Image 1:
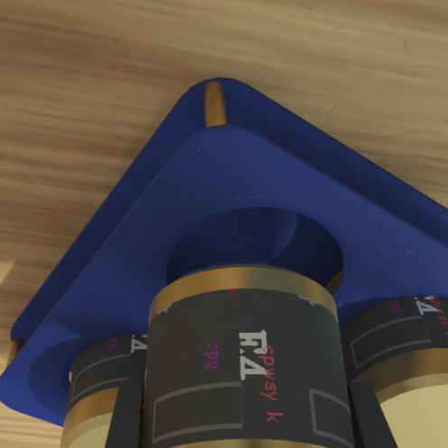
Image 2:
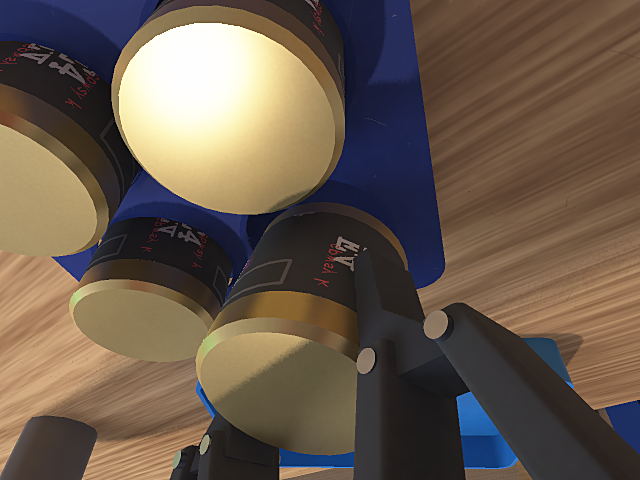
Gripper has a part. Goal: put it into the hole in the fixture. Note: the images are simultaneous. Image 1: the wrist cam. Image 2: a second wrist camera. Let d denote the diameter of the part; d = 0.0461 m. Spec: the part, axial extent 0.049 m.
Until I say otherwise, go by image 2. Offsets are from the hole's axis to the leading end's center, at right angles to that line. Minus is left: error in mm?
5 mm
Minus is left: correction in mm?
-5 mm
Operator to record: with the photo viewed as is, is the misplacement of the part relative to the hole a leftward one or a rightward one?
Rightward
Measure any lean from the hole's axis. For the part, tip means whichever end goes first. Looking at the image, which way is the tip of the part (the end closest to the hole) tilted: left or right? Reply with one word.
right
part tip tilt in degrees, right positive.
10.5
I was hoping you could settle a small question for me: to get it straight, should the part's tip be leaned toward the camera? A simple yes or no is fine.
Yes
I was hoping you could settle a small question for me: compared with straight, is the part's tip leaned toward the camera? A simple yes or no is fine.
No
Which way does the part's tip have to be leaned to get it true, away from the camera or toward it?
Toward
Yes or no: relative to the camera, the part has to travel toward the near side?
No
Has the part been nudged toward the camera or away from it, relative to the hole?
Toward it
